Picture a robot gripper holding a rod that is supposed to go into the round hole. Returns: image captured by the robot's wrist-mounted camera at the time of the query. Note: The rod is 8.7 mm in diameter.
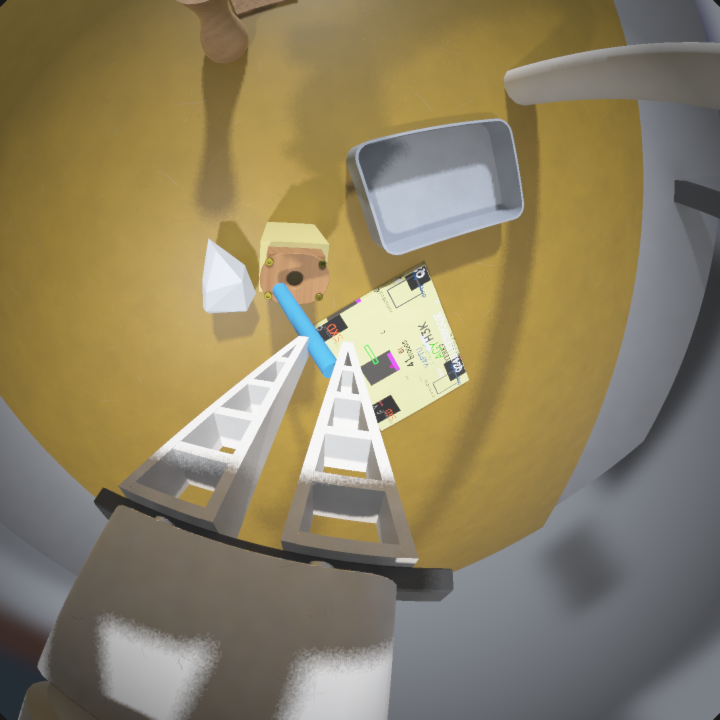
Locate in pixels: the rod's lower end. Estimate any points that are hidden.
[279, 289]
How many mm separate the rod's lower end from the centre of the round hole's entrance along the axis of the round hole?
10 mm
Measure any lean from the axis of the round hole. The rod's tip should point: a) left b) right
b
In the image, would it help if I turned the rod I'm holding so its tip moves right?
Yes
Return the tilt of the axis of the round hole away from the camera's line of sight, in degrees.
17.9
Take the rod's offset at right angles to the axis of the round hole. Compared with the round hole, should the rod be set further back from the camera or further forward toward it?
Further forward
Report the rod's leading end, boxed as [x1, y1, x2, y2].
[272, 282, 286, 296]
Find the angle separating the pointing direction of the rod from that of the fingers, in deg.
39.3
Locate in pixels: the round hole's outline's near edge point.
[294, 272]
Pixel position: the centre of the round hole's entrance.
[294, 280]
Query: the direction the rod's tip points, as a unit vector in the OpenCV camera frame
[-0.50, -0.65, 0.57]
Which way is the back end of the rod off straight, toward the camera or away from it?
Away from the camera, by 13.9°.
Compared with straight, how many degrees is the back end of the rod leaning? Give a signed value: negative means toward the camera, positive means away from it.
+13.9°
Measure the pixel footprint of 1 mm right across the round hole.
1.7
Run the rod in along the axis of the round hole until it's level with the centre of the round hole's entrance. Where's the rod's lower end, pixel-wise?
[279, 283]
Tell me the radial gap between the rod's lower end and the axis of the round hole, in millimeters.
9
